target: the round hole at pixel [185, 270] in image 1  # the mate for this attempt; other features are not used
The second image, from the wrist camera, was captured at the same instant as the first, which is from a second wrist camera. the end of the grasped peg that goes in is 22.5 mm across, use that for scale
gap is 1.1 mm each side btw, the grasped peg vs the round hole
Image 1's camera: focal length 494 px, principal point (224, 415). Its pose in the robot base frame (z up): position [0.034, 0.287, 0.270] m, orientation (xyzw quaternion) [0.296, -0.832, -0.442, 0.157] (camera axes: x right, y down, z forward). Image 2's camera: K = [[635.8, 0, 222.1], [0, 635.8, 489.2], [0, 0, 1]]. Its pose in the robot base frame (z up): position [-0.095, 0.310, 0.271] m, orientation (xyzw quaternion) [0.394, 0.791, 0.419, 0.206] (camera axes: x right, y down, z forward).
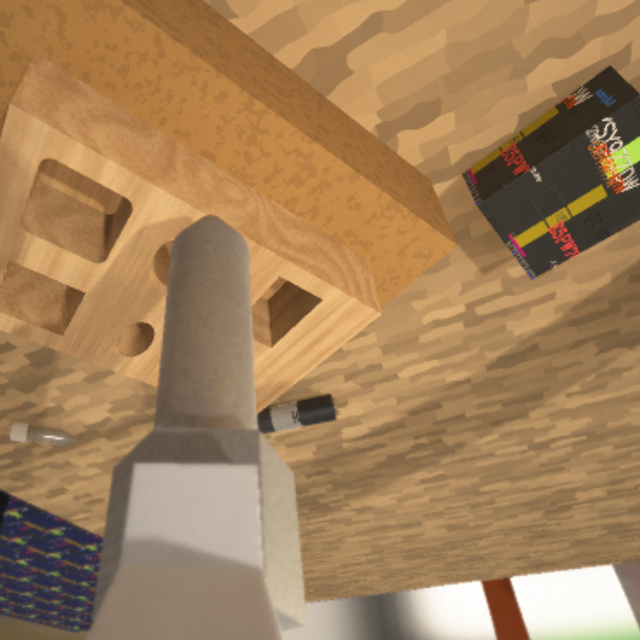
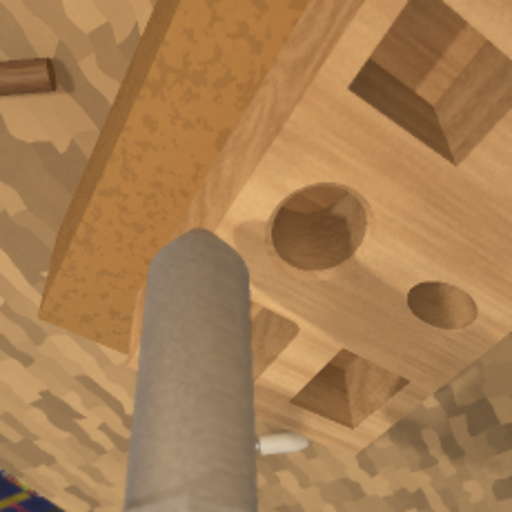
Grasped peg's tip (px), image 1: (210, 227)
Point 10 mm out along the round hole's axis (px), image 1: (184, 289)
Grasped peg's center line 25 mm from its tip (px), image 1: (209, 283)
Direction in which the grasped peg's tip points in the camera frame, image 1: [0.00, -0.83, 0.56]
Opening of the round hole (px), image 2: (319, 235)
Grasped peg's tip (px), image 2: (199, 244)
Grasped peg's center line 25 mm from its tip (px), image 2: (197, 316)
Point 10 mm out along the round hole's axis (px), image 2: (323, 259)
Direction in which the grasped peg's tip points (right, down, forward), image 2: [0.00, -0.83, 0.56]
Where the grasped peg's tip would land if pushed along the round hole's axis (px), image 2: (200, 202)
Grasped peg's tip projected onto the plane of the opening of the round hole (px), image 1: (211, 194)

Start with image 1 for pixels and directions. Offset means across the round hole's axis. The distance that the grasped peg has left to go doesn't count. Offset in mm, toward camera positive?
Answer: 31 mm

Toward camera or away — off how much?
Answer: 31 mm toward the camera.
